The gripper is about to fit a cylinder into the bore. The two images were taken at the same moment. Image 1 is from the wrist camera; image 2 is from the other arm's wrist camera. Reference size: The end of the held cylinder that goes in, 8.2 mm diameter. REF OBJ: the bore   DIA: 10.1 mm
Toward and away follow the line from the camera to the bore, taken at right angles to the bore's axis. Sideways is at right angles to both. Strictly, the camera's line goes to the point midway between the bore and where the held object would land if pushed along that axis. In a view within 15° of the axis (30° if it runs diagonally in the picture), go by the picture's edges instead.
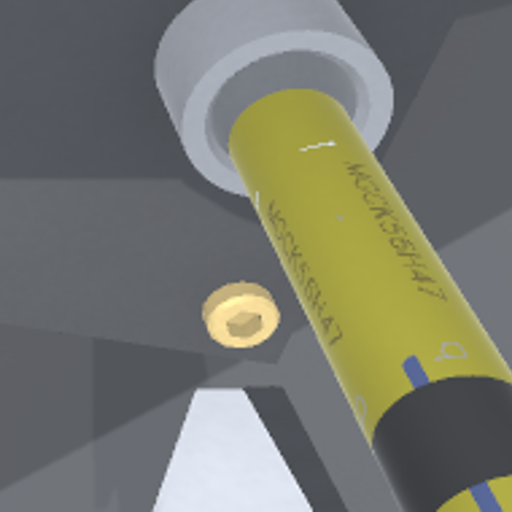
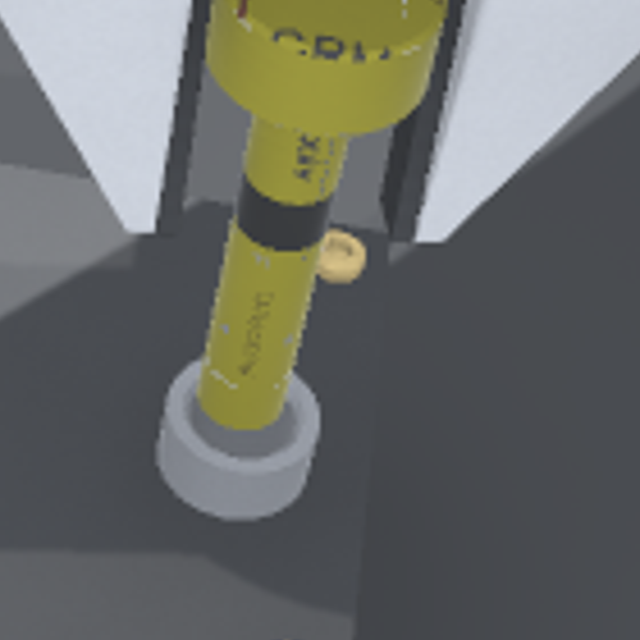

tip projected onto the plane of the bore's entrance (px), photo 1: (277, 117)
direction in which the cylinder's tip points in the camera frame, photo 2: [-0.04, 0.66, 0.75]
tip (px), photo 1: (288, 137)
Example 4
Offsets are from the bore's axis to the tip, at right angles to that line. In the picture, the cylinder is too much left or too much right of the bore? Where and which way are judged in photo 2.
Too much left
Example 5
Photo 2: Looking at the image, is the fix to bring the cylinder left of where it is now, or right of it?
The fix is to bring it right.
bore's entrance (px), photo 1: (286, 117)
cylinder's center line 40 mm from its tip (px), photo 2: (311, 77)
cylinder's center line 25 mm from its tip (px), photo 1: (464, 452)
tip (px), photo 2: (240, 396)
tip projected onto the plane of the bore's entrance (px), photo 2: (237, 411)
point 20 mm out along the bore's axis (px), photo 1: (414, 341)
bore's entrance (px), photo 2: (244, 411)
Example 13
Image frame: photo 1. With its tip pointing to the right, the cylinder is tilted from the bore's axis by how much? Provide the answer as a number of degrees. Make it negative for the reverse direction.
0
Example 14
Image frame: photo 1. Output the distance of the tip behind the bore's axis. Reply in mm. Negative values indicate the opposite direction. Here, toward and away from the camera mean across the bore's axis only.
-0.4
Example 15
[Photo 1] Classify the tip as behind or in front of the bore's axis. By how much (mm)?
in front, 0.4 mm
